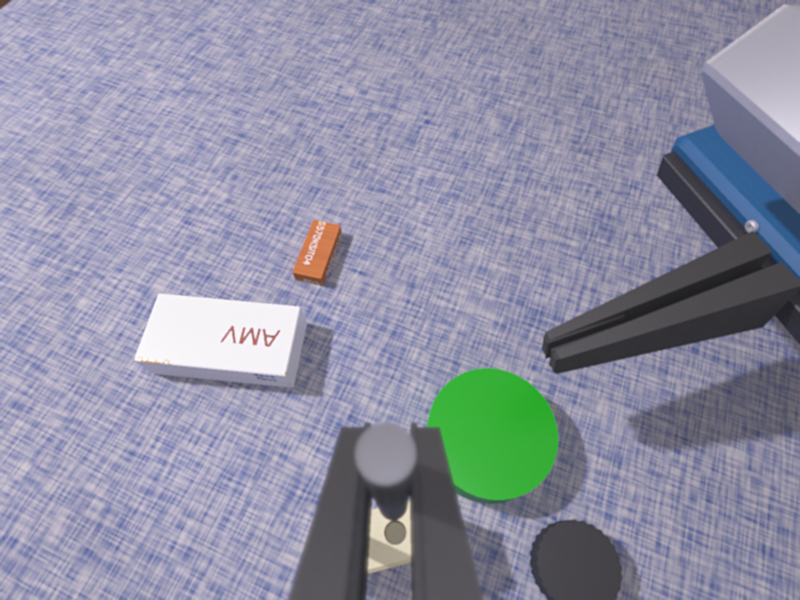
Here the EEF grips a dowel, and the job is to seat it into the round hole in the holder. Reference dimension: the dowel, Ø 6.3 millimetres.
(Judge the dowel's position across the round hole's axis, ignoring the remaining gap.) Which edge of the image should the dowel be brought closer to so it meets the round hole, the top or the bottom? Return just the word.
bottom
